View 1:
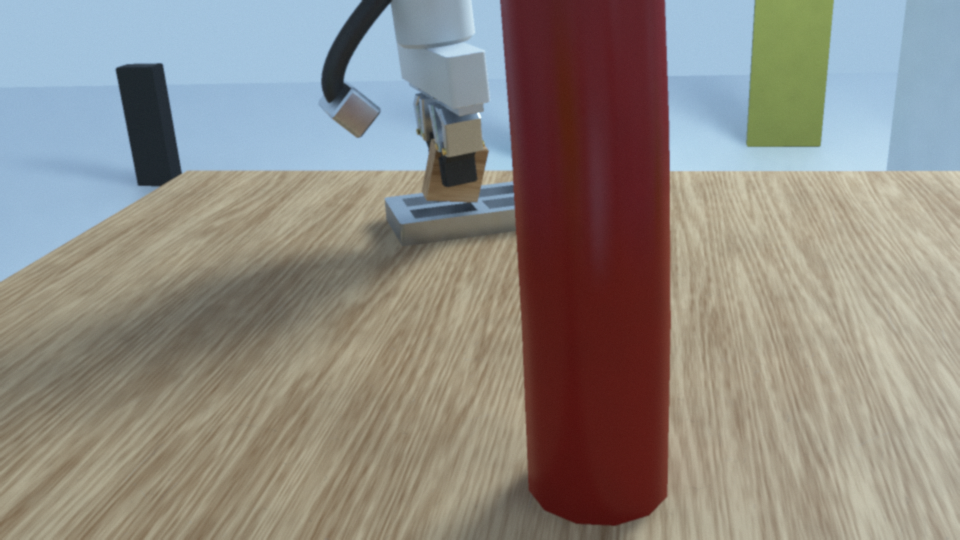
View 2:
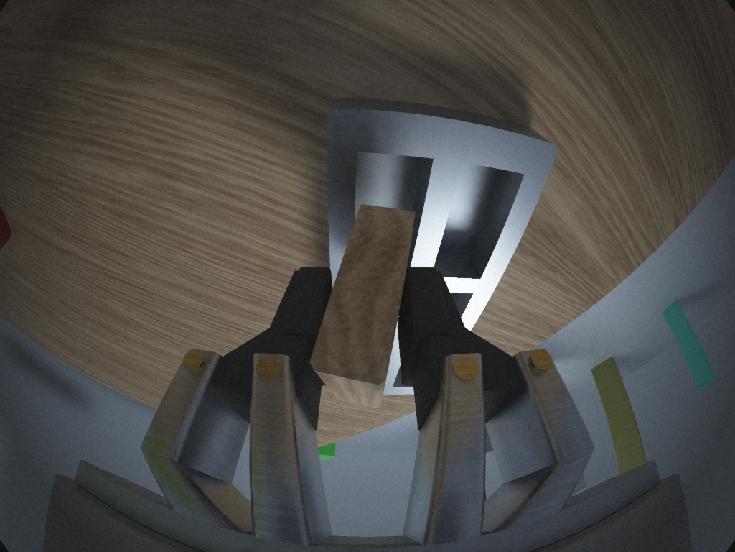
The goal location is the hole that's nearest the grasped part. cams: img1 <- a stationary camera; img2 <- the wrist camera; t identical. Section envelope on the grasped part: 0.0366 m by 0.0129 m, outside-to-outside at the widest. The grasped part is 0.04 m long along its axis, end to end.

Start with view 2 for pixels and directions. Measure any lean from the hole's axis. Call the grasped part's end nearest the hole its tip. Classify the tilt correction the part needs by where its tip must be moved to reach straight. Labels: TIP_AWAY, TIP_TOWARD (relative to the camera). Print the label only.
TIP_AWAY
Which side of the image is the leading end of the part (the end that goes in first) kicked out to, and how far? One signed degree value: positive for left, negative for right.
-13°
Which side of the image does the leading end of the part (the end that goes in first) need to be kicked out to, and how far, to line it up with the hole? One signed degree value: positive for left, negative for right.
13°
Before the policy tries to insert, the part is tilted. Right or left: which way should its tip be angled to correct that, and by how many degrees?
Left, 13 degrees
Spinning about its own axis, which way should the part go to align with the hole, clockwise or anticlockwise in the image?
It should go clockwise.
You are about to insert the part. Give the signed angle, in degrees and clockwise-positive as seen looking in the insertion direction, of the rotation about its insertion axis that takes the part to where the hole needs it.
+4°
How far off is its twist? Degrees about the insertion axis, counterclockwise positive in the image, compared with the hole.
+4
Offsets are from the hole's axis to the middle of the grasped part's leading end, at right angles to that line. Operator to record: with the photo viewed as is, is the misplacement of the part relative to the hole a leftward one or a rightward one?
Leftward
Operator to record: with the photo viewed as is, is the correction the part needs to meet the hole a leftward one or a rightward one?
Rightward
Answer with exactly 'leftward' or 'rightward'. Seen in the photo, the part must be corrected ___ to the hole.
rightward
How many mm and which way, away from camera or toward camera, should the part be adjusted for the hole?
4.4 mm toward the camera.
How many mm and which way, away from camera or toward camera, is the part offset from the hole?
4.4 mm away from the camera.
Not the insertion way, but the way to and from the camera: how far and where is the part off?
4.4 mm too far from the camera
